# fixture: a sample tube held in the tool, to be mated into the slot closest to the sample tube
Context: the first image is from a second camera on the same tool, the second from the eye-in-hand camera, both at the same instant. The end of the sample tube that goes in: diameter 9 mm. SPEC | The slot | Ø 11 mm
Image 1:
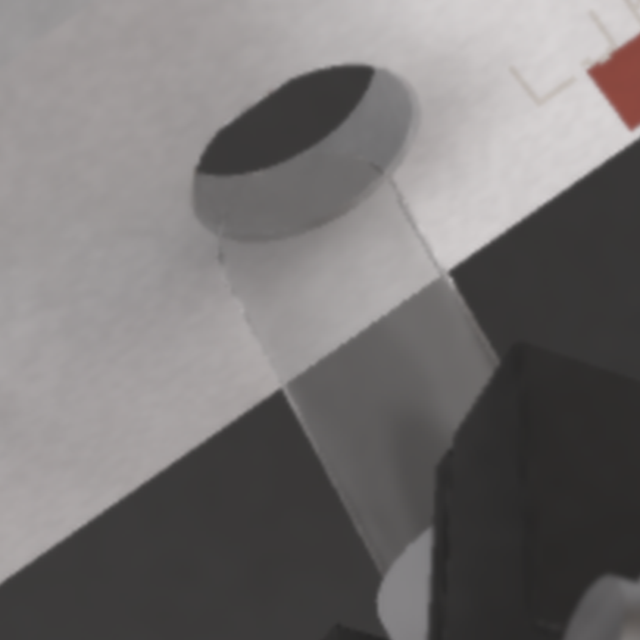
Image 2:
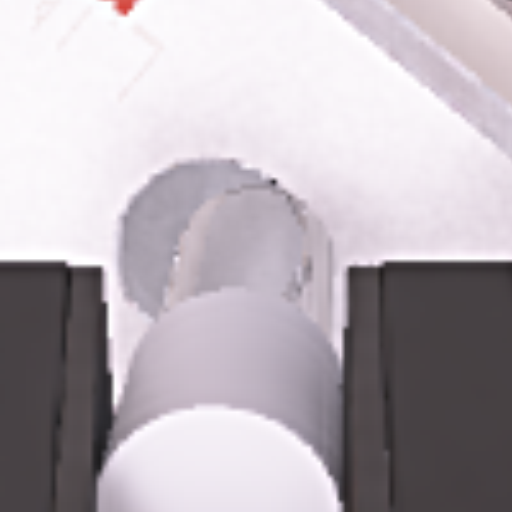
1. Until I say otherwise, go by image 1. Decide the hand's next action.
Swing the sample tube's tail end 2.7° farther from the camera, pivoting on its leading end. Move the sample tube 1.6 mm right and 2.2 mm closer to the camera. Then slide it straight in.
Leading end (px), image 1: [300, 214]
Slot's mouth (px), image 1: [307, 155]
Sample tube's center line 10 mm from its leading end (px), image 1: [390, 374]
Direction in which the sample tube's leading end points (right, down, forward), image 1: [-0.45, -0.77, 0.45]
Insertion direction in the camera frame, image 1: [-0.47, -0.78, 0.41]
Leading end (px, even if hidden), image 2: [256, 256]
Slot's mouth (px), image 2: [210, 253]
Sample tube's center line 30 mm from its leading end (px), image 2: [223, 473]
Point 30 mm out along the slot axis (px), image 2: [183, 443]
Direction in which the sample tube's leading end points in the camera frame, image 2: [0.05, -0.35, 0.94]
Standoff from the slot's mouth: 1.1 mm
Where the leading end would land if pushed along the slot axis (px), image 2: [257, 250]
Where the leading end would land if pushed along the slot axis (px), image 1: [289, 196]
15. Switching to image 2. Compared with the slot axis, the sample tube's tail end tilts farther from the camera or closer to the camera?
Farther
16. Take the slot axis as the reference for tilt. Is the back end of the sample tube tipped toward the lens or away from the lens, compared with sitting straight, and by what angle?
Away from the lens, 2.4°
